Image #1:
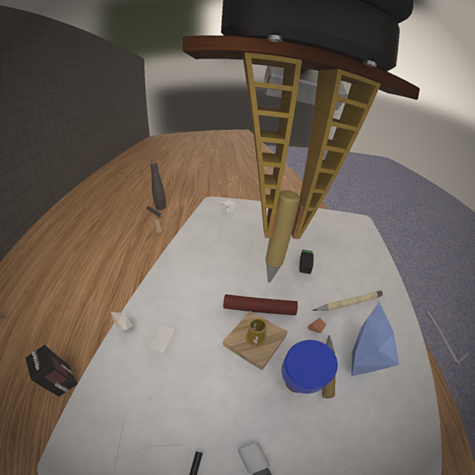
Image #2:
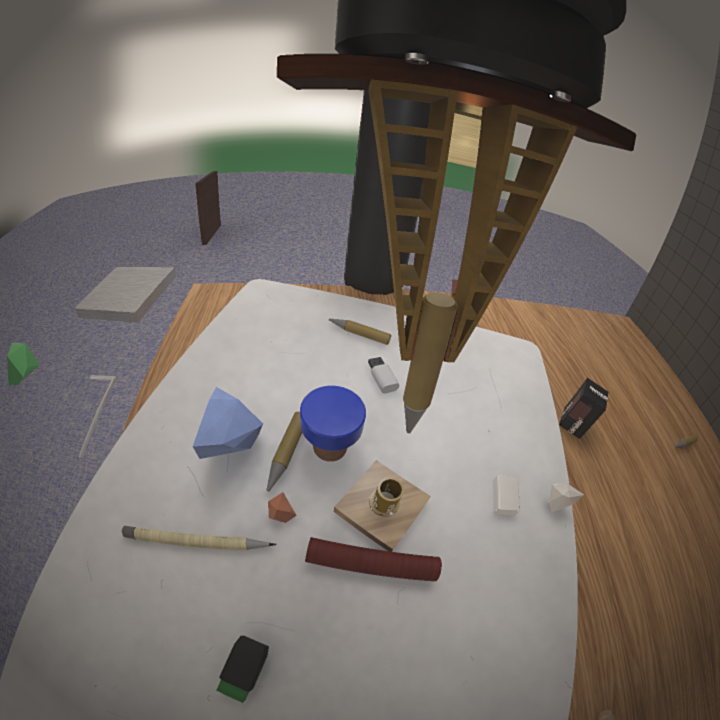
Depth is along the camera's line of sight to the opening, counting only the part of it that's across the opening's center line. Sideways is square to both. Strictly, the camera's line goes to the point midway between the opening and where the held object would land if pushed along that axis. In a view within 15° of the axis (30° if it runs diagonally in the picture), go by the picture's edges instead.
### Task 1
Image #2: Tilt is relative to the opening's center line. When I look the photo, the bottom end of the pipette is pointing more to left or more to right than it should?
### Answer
right

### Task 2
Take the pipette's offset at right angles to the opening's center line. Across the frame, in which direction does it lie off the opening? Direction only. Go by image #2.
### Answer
left

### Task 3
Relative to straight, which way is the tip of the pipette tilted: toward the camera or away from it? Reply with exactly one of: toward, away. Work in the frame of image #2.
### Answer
toward

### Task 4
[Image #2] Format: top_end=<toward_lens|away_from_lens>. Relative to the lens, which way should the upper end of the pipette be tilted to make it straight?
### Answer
top_end=toward_lens

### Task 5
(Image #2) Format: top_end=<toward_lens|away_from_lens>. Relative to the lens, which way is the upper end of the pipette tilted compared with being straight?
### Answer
top_end=away_from_lens
